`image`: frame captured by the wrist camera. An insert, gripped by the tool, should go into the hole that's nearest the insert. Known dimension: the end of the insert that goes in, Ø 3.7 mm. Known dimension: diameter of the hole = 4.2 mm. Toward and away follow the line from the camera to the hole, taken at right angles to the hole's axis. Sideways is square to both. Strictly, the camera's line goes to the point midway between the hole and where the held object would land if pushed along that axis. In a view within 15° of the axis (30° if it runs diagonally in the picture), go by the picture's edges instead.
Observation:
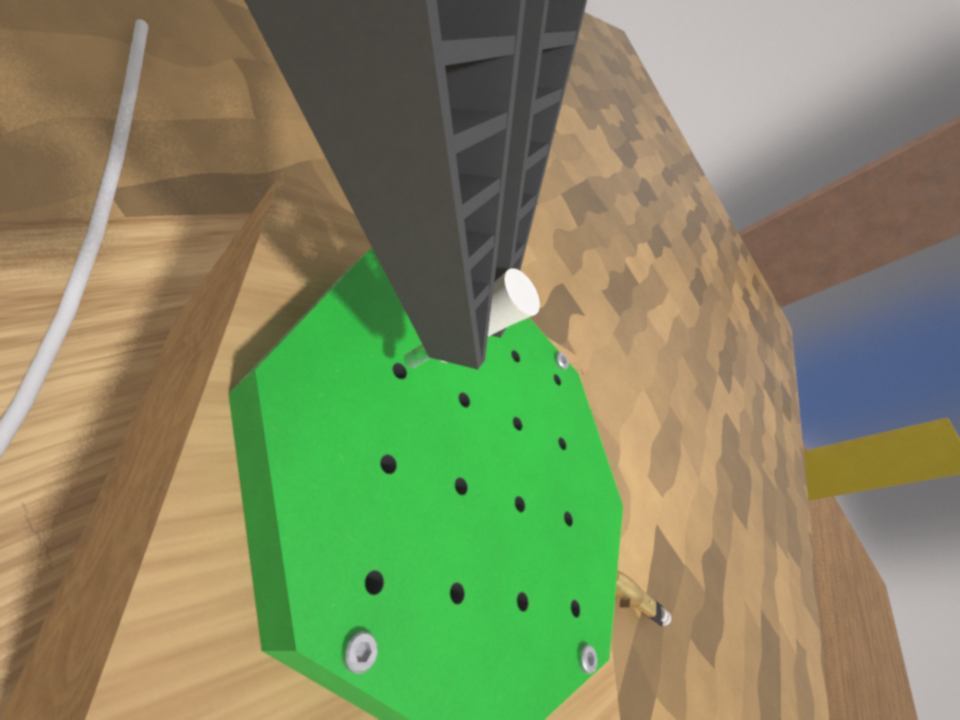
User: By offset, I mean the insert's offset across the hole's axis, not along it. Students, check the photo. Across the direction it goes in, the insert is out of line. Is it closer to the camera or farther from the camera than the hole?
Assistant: Closer
